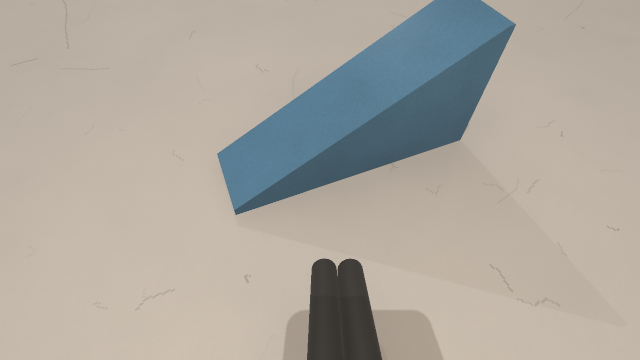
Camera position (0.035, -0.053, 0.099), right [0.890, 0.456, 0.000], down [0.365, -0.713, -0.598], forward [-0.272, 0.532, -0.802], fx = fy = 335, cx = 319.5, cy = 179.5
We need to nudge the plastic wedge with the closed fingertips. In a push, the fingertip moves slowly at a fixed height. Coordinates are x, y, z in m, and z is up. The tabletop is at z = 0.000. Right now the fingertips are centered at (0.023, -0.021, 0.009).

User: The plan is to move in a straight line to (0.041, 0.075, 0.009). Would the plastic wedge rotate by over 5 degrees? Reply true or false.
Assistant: true

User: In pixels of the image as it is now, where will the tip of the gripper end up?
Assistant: (474, 94)

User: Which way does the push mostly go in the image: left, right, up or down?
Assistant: up

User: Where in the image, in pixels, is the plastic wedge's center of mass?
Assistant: (378, 108)

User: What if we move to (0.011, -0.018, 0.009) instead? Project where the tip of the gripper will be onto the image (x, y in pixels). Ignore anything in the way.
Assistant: (303, 250)
